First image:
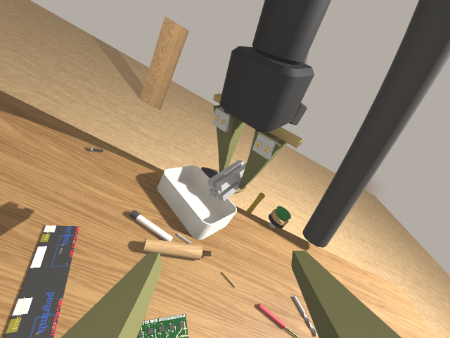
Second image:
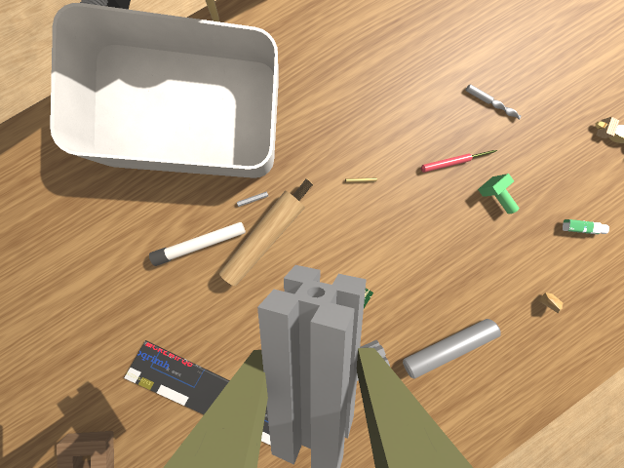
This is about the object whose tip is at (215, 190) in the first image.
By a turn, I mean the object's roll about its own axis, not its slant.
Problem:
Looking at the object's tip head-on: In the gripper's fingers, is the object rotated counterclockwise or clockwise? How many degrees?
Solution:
Counterclockwise, 22°
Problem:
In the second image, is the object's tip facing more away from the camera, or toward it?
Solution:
Away
